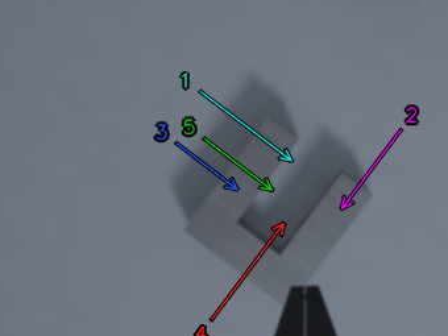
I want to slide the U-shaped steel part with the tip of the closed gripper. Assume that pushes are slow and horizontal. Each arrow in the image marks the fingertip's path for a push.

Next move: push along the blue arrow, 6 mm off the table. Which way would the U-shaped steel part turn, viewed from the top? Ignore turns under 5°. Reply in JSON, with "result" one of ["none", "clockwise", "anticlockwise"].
{"result": "none"}
